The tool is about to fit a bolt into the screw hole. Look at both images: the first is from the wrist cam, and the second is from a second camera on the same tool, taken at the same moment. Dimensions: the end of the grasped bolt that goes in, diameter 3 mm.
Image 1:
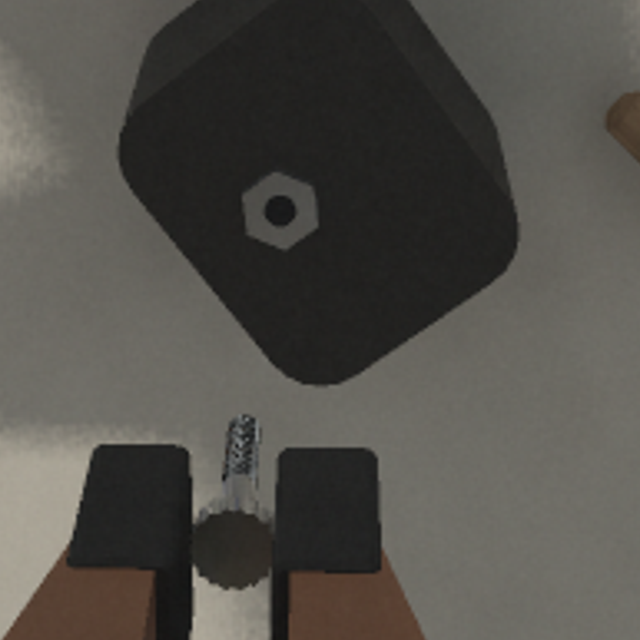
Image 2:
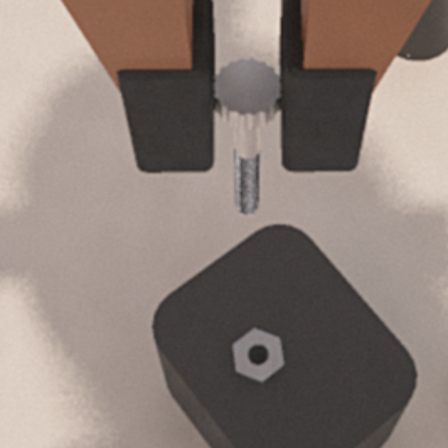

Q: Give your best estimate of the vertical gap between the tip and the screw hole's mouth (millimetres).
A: 63.6
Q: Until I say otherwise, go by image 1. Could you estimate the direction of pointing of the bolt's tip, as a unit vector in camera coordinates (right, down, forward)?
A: [0.03, -0.44, 0.90]
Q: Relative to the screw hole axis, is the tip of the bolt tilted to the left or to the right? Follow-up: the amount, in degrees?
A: 0°
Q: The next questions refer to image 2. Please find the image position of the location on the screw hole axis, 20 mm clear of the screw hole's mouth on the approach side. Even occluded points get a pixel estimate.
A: (259, 320)
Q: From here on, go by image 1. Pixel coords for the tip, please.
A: (244, 428)
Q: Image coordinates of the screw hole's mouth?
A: (280, 211)
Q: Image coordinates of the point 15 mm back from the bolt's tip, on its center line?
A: (238, 492)
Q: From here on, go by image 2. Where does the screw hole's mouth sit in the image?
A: (258, 354)
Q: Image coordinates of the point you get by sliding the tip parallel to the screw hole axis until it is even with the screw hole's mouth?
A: (248, 349)
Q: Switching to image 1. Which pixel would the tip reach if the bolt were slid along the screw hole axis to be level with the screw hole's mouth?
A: (264, 202)
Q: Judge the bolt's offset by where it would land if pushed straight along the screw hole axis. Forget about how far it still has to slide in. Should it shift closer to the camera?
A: No
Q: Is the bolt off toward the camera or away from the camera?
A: toward the camera
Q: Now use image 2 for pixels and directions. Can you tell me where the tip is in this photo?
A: (247, 205)
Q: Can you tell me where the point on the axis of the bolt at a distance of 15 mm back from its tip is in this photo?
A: (247, 144)
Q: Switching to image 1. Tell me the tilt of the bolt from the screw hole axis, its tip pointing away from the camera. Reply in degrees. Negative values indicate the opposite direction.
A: 4
